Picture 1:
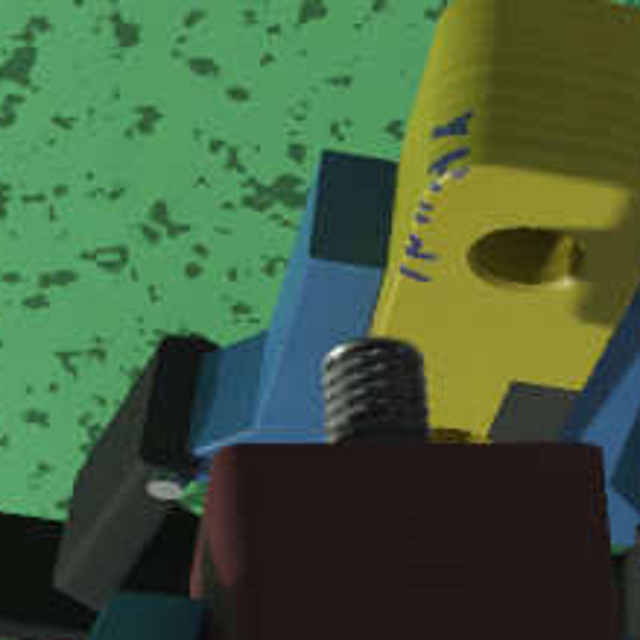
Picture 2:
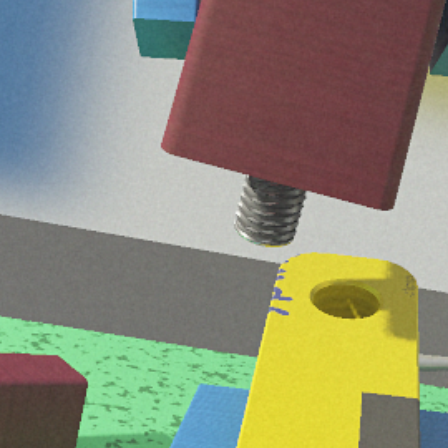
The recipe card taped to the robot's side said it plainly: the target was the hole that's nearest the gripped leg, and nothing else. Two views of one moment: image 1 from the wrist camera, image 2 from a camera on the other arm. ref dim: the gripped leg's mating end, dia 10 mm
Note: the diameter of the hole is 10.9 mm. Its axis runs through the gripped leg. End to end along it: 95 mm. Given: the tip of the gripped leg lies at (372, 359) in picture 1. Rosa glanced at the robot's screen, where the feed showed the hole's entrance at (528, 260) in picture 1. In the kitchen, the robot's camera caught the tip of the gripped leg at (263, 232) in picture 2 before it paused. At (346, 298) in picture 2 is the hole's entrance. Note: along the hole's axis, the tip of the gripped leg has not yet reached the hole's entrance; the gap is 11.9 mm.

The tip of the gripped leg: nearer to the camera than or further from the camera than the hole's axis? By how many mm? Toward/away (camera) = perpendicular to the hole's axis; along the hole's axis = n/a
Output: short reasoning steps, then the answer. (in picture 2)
Picture 2: tip at (263, 232), hole at (346, 298)
Picture 1: tip at (372, 359), hole at (528, 260)
Let g be the gap along the axis, d the offset away from picture 2's camera, and s the offset to the right in picture 2
s ≈ -14.1 mm
In picture 2 it looks 8.7 mm out along the axis: 0.86 g + 0.52 d + 0.03 s = 8.7
In picture 1 it looks 10.1 mm out along the axis: 0.85 g - 0.53 d + 0.08 s = 10.1
Solving: g = 11.9 mm, d = -2.1 mm
So: Nearer, 2.1 mm

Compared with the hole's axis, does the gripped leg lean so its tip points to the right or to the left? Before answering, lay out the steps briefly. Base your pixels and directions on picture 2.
Tip at (263, 232)
30 mm back along its center line: (311, 54)
If it were straight, that would be at (277, 48)
The difference has a component of 34.1 px to the right
At about 6.89 px/mm, that's 34.1 / 6.89 = 4.9 mm
Its rear end leans asin(4.9 / 30) = 9° that way, so its tip points to the left
So: Left

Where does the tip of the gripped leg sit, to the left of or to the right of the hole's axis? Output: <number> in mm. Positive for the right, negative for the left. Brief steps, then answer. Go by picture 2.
Tip at (263, 232), hole at (346, 298)
Gap along the axis ≈ 11.9 mm
Pushed straight in, it lands at (259, 297)
Its miss has a component of 87.2 px to the left
Scale that way ≈ 6.21 px/mm
Offset = 87.2 / 6.21 = 14.0 mm
So: -14.0
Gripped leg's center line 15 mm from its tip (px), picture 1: (384, 507)
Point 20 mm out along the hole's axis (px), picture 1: (518, 446)
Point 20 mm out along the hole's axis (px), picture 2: (358, 187)
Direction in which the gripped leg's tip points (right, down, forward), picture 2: [-0.25, 0.90, 0.36]
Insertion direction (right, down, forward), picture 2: [-0.09, 0.93, 0.37]
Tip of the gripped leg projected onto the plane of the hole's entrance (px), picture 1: (384, 253)

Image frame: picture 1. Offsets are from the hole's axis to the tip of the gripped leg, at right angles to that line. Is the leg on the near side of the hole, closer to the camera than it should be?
No

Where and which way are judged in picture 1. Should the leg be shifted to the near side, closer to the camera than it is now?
Yes
